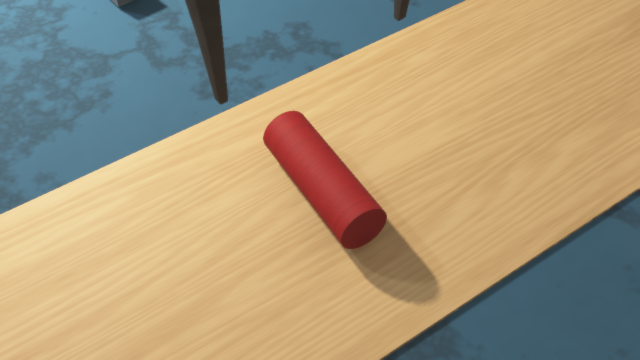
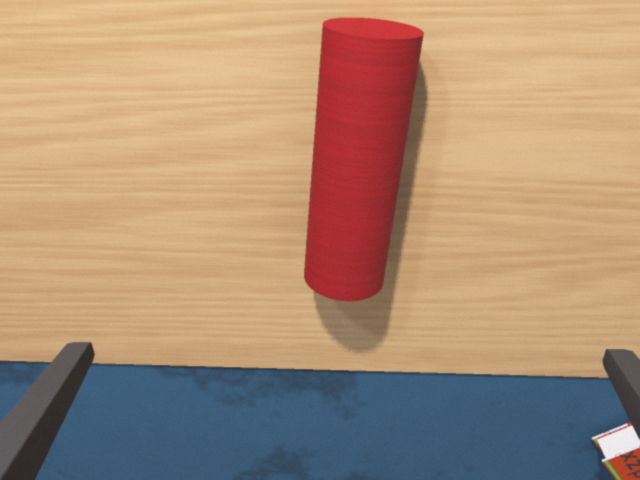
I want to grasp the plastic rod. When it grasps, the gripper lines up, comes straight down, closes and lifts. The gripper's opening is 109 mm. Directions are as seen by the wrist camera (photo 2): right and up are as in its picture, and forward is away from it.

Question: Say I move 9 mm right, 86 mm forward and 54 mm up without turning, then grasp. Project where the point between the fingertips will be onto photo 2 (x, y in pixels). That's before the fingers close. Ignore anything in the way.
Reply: (360, 158)

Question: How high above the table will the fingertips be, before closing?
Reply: 11 mm

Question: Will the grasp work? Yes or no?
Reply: Yes
